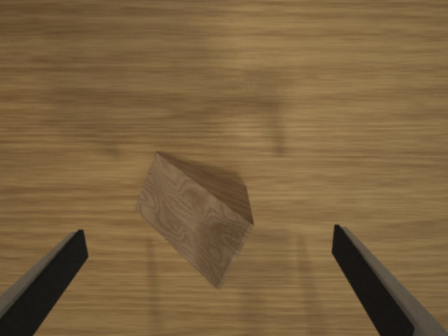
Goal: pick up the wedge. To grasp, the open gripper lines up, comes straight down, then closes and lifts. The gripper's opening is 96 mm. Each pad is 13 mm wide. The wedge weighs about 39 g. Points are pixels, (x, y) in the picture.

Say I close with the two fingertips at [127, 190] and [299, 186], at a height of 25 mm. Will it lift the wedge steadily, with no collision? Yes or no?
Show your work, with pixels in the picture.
Way in: clear.
The fingers overlap it by 11 mm from their tips.
They meet a corner or a slope.
That's too steep for friction to hold.
Answer: No
